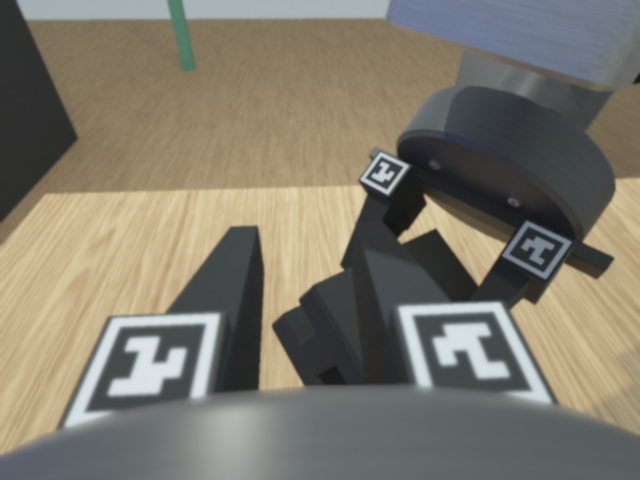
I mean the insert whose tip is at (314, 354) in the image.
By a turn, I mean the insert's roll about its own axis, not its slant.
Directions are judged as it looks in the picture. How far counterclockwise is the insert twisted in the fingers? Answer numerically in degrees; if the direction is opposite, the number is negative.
-27

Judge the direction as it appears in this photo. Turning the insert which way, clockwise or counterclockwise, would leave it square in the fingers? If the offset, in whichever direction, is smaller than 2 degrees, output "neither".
counterclockwise

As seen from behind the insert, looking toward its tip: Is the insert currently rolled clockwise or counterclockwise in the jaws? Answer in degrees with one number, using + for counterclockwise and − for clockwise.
27
